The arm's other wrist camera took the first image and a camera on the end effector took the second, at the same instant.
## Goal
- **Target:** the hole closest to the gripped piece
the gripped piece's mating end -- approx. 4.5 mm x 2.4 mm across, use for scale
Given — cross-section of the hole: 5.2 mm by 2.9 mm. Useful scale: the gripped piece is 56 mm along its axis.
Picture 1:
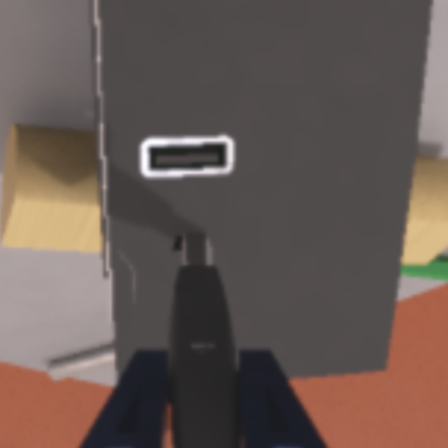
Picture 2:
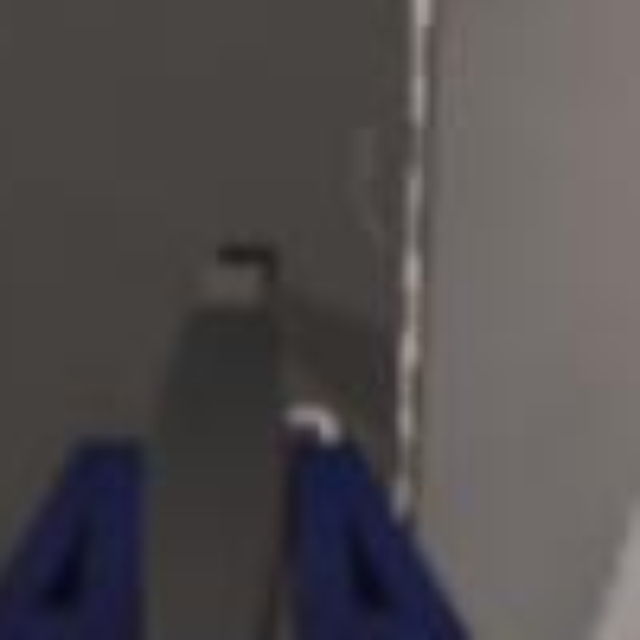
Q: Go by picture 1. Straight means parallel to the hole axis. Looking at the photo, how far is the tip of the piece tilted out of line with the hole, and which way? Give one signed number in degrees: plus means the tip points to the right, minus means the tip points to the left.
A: 3.6°

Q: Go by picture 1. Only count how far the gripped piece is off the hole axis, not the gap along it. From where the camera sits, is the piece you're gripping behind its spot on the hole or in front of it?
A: In front

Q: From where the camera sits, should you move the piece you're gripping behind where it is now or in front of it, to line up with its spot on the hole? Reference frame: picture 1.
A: Behind

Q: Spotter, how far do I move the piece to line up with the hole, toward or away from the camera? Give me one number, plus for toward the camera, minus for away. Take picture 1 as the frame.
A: -0.9 mm

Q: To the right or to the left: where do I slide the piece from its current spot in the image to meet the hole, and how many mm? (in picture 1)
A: To the left, 1.4 mm

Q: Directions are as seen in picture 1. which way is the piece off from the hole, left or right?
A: right

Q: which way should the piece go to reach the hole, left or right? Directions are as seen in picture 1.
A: left
